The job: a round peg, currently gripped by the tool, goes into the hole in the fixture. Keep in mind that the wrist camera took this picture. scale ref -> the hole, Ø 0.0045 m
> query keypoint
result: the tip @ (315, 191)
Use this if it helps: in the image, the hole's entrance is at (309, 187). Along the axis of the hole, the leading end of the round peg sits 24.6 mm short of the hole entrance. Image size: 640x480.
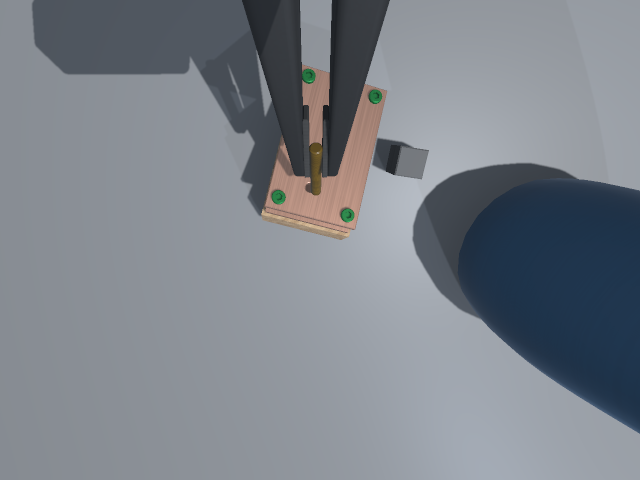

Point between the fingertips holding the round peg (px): (315, 170)
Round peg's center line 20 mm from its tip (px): (315, 167)
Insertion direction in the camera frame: [-0.13, 0.04, 0.99]
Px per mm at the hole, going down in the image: 2.1
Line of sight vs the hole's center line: 14.5°
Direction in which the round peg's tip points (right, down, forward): [0.00, 0.24, 0.97]
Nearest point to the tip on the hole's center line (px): (316, 173)
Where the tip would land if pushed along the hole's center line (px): (309, 202)

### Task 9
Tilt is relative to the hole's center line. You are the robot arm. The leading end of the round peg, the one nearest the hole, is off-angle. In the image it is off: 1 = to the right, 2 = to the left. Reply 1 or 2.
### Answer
1

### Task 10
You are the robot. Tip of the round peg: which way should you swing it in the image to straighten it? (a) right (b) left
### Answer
b

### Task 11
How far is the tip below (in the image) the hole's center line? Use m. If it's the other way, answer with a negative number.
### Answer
0.0073

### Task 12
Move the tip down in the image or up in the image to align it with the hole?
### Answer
Up

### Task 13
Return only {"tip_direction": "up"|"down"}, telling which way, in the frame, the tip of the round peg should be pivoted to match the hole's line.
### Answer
{"tip_direction": "up"}
